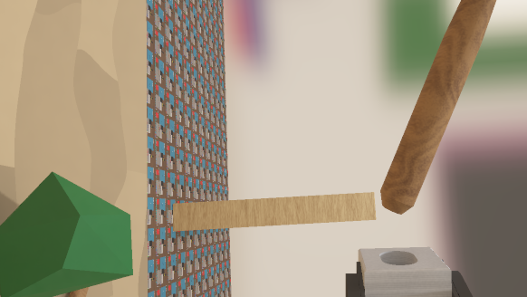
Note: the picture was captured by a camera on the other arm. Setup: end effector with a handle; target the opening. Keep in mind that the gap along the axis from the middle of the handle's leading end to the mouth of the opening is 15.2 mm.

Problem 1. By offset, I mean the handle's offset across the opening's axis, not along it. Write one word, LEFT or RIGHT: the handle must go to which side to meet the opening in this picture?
RIGHT
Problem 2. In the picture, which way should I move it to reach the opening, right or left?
right
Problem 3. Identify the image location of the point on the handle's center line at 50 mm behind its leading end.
(452, 63)
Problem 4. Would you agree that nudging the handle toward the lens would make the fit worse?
No
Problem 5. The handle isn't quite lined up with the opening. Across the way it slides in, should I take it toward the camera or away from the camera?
toward
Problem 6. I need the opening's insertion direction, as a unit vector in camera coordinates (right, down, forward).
[0.02, 1.00, 0.05]
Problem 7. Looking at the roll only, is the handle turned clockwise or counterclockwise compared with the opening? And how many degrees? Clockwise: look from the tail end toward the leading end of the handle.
Counterclockwise, 4°
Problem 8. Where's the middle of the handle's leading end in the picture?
(391, 209)
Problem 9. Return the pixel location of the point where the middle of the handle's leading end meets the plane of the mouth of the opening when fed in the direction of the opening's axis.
(392, 256)
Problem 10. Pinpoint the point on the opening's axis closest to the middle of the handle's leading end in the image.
(397, 210)
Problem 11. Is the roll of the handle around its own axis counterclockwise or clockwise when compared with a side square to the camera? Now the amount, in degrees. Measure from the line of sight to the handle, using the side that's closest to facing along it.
Counterclockwise, 16°
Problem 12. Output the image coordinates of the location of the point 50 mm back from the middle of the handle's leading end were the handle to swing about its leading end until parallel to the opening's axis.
(389, 52)
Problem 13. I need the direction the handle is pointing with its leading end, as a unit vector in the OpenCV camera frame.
[-0.37, 0.93, 0.07]
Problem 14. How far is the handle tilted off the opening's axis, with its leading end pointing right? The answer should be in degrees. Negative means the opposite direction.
-23
